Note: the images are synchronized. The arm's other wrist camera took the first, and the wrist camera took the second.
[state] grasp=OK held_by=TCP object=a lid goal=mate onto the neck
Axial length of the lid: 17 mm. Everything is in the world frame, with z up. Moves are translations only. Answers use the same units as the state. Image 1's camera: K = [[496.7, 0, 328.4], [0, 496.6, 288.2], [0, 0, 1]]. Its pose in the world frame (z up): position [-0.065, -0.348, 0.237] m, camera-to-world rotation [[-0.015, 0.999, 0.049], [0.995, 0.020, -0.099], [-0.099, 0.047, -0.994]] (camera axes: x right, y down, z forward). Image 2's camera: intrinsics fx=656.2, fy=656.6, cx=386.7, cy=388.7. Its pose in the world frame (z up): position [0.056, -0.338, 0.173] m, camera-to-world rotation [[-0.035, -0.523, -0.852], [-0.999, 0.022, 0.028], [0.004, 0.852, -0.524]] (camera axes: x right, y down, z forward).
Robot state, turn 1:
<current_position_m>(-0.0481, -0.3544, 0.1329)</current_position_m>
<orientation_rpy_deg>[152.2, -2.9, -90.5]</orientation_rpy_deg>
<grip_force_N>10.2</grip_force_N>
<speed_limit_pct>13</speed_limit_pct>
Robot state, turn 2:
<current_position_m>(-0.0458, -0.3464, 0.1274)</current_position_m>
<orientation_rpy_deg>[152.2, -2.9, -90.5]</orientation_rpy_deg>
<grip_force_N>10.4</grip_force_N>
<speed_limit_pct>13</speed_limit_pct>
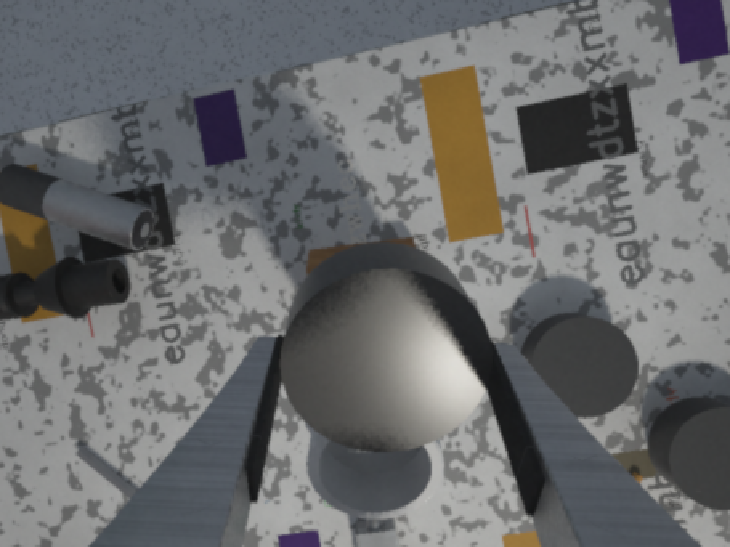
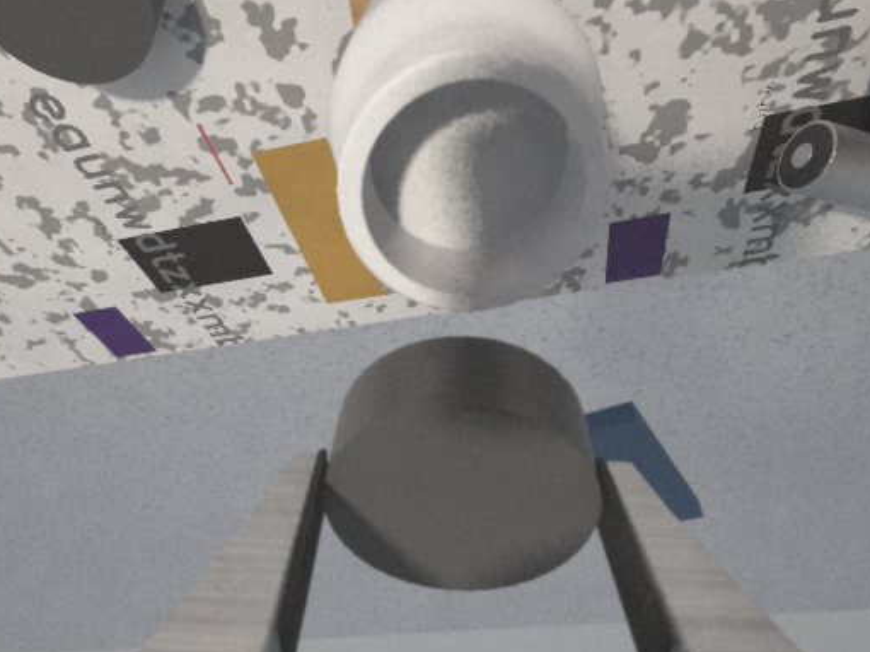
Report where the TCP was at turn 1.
(-0.0481, -0.3544, 0.1329)

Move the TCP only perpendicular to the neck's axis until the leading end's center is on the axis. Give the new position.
(-0.0045, -0.3467, 0.1126)
